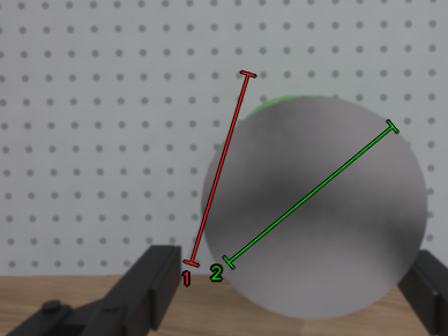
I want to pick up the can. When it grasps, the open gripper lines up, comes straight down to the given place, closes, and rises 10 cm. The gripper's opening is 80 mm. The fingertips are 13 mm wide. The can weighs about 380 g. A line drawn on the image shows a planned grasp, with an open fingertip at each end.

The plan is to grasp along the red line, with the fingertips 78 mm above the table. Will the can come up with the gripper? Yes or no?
No
